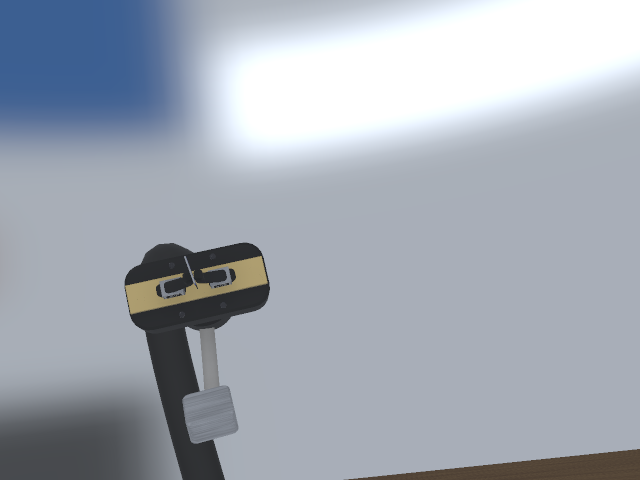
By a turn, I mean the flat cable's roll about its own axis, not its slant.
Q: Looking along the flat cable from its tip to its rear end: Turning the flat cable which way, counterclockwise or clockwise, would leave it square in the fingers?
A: clockwise

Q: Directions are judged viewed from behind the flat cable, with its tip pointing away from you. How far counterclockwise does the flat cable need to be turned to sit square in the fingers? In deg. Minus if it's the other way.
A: 8

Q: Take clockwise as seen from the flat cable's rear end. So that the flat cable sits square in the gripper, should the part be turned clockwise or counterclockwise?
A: counterclockwise

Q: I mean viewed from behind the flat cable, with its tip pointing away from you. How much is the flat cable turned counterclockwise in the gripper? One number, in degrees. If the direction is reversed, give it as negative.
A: -8
